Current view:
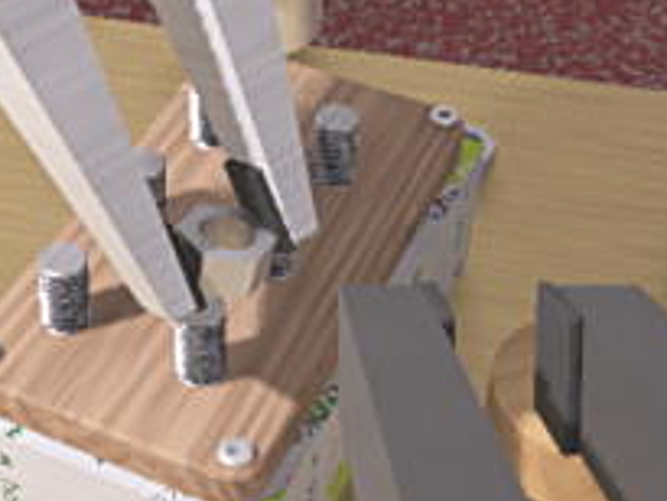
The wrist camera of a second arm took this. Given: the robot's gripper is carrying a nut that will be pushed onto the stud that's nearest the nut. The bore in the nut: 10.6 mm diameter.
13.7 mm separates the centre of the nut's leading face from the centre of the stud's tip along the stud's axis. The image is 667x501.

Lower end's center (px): (218, 270)
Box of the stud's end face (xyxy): [175, 290, 226, 327]
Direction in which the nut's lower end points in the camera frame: [-0.20, 0.84, 0.50]
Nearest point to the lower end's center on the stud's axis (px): (202, 255)
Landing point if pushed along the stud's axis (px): (216, 323)
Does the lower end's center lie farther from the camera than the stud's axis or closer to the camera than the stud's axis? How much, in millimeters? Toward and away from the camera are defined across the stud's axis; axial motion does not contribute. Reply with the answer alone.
Closer, 4 mm
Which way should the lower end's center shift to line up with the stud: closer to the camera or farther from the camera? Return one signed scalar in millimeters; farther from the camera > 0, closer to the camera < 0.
4
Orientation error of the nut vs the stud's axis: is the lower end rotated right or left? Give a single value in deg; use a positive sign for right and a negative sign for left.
-9.8
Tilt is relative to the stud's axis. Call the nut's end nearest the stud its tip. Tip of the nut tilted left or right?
Left
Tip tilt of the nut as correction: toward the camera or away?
As correction, the tip should be tilted 7.9° away from the camera.
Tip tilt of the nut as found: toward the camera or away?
As found, the tip is tilted 7.9° toward the camera.
